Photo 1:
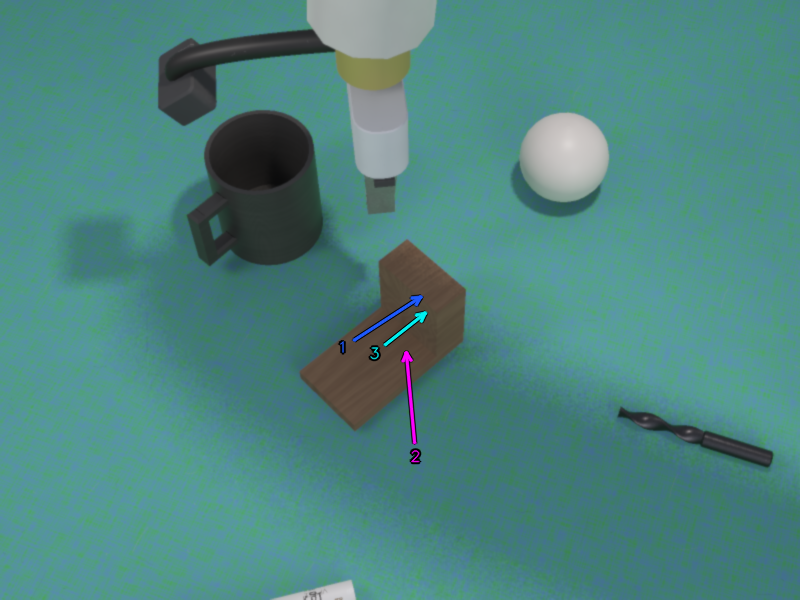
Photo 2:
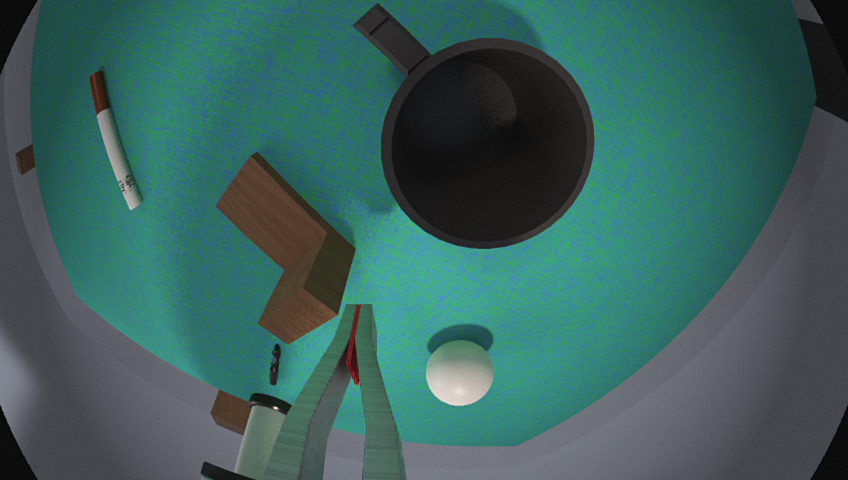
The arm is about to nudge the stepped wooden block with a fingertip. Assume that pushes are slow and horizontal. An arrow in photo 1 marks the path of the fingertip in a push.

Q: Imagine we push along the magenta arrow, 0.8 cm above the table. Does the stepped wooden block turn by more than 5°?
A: Yes.
